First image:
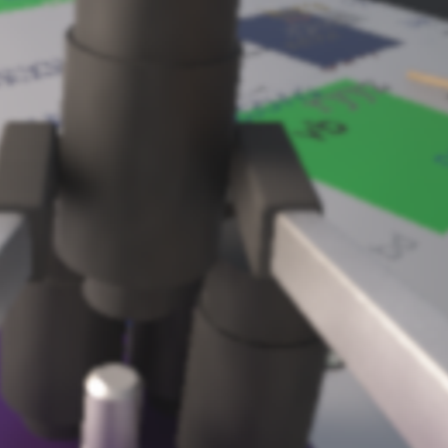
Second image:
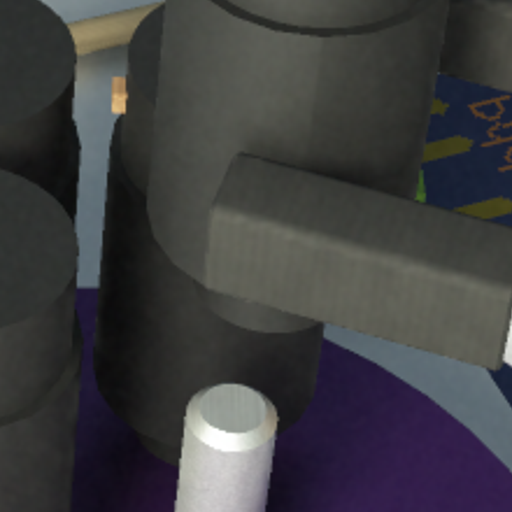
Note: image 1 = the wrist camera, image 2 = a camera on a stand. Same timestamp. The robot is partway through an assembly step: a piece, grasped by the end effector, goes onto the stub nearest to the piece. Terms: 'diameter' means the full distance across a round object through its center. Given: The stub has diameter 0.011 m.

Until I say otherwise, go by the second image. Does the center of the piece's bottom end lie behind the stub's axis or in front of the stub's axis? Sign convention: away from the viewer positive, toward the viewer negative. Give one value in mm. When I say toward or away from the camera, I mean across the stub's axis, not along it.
1.2
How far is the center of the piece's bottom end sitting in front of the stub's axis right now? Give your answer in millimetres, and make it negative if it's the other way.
-1.2
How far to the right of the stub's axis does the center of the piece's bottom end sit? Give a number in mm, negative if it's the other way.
2.3
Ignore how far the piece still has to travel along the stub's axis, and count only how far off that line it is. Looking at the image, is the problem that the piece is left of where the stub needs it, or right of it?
It's right of it.
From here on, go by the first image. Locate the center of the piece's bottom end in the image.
(132, 294)
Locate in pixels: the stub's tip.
(115, 377)
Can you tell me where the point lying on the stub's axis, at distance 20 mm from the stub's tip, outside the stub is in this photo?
(123, 295)
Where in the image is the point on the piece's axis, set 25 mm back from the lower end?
(143, 175)
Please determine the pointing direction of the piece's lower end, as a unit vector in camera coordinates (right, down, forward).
[-0.06, 0.96, 0.28]
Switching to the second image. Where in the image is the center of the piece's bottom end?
(269, 278)
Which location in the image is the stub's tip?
(232, 408)
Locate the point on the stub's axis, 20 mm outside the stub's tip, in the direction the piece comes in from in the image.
(247, 291)
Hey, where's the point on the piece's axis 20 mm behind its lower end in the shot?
(286, 151)
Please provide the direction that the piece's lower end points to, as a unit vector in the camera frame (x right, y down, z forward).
[-0.02, 0.69, 0.72]
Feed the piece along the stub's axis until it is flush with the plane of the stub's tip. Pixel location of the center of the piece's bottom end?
(253, 403)
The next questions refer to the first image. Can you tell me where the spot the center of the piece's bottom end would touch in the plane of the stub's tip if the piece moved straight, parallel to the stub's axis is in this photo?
(124, 383)
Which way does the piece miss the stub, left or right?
right
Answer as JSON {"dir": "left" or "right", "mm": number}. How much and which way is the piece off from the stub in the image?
{"dir": "right", "mm": 1.8}
